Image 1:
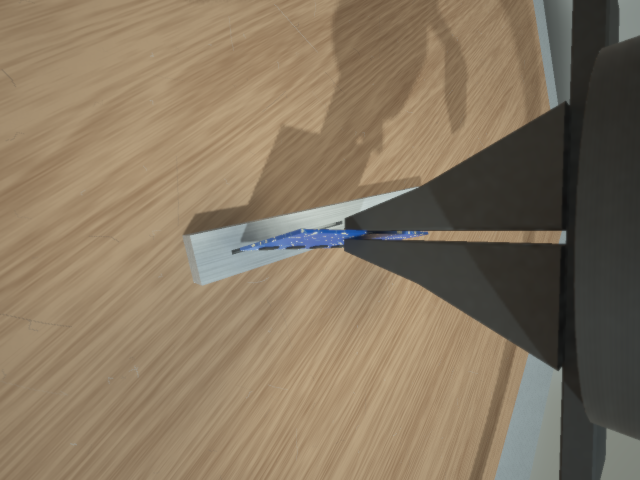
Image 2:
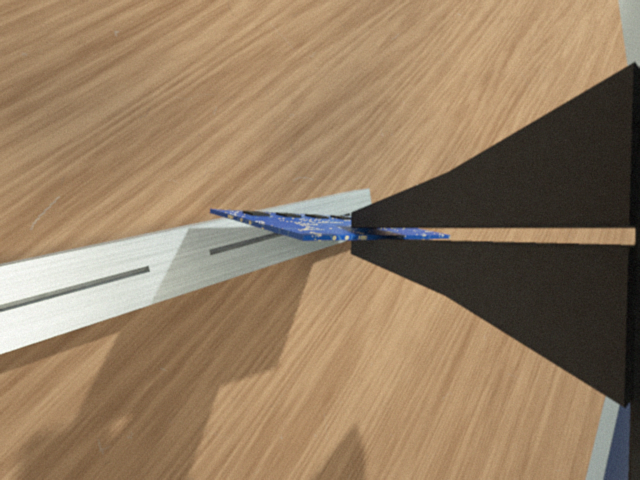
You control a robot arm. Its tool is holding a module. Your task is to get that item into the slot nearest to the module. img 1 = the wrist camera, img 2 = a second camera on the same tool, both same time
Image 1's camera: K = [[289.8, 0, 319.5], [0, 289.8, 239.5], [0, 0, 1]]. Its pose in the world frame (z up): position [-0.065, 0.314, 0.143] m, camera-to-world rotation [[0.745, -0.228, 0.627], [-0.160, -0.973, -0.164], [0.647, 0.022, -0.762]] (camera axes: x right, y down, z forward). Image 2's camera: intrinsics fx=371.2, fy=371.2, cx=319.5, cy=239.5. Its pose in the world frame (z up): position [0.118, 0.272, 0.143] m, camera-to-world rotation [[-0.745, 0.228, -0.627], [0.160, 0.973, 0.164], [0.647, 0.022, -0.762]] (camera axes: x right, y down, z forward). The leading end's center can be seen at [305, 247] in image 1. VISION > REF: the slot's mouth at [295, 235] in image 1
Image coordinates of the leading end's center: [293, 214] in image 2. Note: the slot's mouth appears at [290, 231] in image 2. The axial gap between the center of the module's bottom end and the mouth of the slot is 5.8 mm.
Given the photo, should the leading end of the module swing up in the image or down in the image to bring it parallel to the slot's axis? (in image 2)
down
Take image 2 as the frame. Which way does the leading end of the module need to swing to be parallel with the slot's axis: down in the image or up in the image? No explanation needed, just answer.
down
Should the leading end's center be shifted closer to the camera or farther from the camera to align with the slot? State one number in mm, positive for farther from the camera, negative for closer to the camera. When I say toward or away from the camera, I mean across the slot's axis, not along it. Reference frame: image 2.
2.6
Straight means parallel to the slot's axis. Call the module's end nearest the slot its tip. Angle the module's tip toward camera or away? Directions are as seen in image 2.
away
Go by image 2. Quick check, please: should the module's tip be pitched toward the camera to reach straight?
No
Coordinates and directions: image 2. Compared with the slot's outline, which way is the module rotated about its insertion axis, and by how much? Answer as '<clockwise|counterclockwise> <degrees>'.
clockwise 13
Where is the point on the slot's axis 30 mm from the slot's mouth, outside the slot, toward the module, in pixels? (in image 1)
[332, 235]
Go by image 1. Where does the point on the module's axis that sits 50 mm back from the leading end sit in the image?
[374, 232]
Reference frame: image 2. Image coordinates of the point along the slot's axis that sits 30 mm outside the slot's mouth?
[337, 231]
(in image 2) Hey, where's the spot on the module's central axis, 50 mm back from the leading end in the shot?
[389, 236]
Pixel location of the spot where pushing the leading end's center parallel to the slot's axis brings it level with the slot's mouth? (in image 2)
[285, 215]
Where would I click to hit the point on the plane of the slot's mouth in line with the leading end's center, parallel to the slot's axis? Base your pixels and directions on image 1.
[299, 247]
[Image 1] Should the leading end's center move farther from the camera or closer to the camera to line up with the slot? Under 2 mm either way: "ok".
closer
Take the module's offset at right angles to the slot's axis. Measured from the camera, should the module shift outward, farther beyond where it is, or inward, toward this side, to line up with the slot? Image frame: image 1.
Inward
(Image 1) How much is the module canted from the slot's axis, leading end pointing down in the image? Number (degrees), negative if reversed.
9
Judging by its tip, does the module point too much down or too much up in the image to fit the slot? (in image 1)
down
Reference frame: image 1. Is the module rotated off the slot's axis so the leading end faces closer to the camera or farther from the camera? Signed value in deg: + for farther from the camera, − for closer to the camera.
3
